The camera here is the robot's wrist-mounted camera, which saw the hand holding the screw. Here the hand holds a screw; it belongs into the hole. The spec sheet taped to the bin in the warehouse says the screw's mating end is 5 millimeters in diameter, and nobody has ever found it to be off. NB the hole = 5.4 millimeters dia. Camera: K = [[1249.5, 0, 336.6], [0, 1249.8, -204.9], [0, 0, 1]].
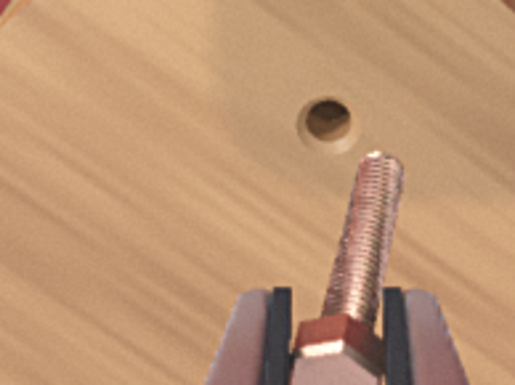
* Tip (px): (381, 170)
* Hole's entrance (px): (328, 125)
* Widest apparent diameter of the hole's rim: 47 px
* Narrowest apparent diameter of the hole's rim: 42 px
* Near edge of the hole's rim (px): (328, 104)
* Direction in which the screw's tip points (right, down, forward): [0.18, -0.36, 0.92]
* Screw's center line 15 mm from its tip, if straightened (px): (387, 257)
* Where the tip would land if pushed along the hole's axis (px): (376, 93)
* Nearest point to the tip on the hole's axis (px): (327, 206)

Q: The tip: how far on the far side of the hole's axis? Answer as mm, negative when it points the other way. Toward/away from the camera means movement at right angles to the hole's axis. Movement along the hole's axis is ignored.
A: -3.9

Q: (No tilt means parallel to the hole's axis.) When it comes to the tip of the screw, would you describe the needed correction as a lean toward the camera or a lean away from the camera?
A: Away

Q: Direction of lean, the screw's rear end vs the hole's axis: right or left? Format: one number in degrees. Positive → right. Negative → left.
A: -10

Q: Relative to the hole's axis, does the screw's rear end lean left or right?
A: Left
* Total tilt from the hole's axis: 13°
